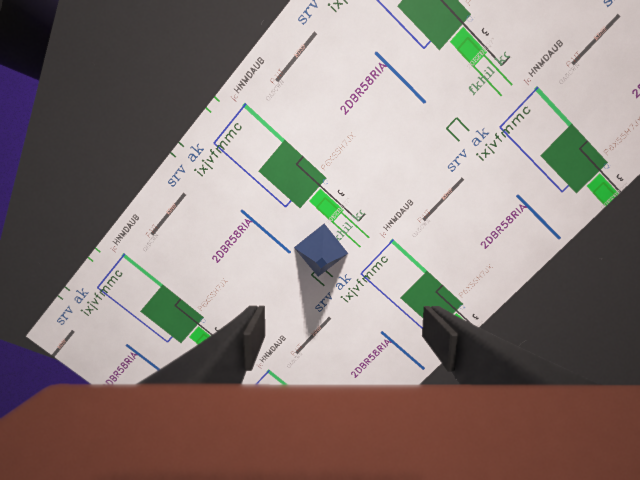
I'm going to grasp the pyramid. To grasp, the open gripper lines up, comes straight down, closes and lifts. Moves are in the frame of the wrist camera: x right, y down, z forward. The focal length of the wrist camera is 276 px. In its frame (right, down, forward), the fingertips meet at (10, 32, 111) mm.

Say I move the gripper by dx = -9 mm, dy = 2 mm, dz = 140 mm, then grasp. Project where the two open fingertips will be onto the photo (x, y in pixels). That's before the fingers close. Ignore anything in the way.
(286, 277) and (355, 277)

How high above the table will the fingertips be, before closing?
31 mm

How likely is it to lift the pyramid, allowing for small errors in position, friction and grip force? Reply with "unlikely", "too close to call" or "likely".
unlikely
